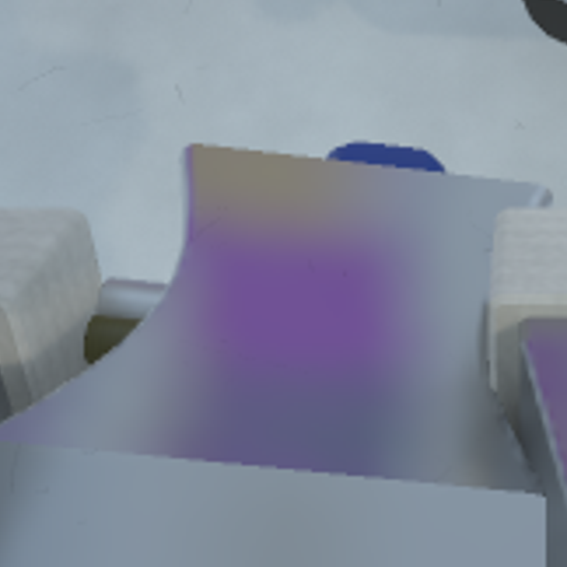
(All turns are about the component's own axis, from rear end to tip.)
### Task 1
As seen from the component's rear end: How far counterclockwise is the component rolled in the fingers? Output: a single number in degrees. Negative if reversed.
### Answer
-7.4

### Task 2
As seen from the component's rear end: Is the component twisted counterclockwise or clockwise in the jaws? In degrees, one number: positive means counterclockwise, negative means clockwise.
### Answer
-7.4

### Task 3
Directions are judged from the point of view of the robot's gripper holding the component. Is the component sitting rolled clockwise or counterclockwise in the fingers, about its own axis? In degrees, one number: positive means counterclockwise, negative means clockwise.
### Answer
-7.4
